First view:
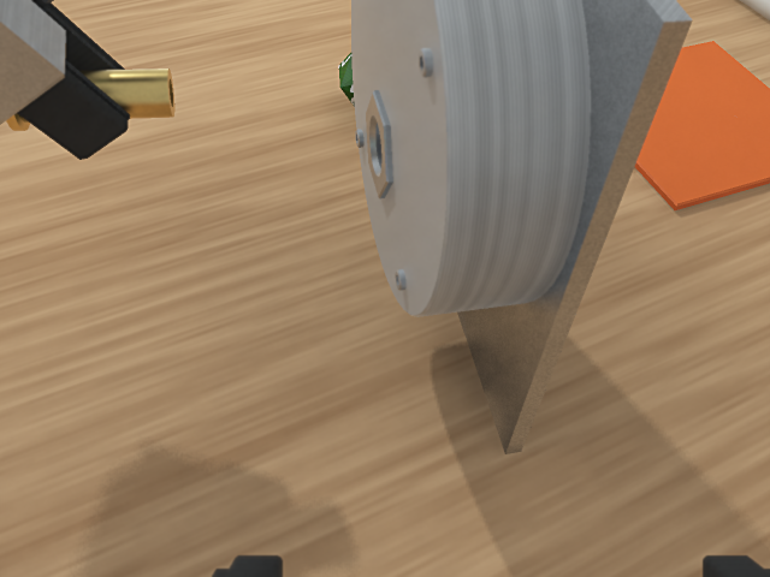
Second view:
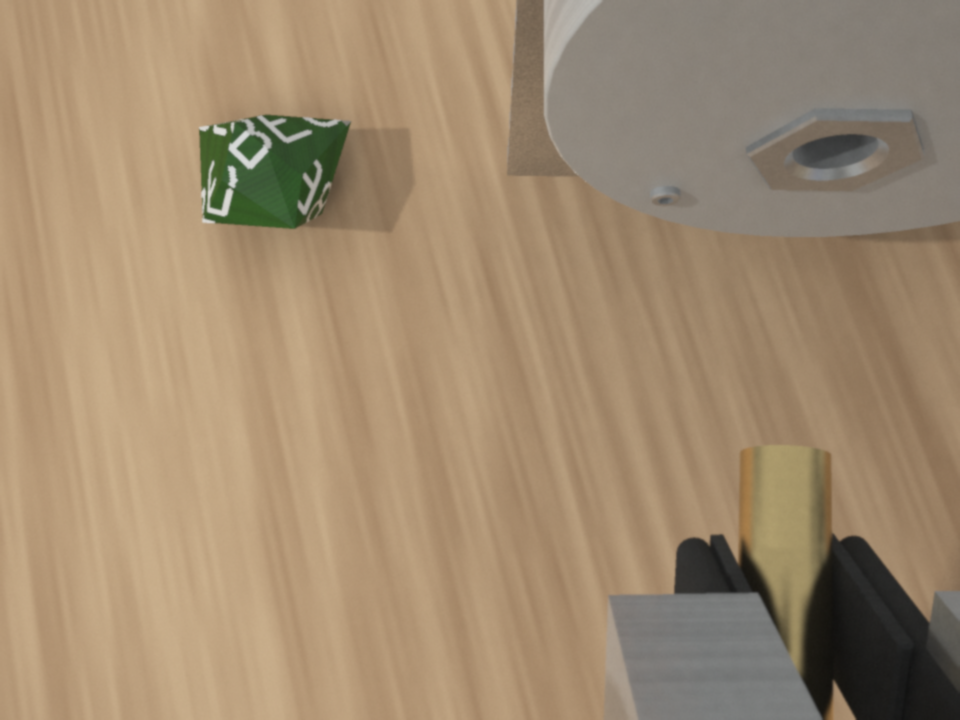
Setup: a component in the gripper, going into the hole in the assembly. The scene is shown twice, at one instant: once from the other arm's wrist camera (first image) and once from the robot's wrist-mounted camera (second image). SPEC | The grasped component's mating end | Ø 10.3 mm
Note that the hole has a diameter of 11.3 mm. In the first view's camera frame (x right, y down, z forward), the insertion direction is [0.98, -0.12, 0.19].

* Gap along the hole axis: 43 mm
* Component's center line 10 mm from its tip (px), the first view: (123, 94)
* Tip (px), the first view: (171, 93)
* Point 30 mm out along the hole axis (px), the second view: (854, 368)
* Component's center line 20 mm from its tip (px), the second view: (784, 629)
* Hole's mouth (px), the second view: (835, 158)

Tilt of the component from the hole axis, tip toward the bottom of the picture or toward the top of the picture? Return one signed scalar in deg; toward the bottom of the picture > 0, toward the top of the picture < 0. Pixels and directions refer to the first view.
+3

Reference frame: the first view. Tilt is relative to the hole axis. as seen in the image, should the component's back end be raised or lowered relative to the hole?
it should be lowered.
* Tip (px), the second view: (785, 454)

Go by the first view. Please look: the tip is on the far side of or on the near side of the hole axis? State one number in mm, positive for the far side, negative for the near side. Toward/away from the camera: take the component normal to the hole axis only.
+4

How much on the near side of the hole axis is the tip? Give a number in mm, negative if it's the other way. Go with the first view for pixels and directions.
-4
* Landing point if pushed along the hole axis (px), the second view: (762, 124)
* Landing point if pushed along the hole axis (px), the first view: (366, 79)

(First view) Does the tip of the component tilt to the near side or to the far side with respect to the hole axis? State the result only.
Near side

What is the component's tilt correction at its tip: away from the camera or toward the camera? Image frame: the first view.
The tip needs 3° away from the camera.
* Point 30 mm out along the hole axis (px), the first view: (241, 157)
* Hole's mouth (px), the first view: (375, 146)
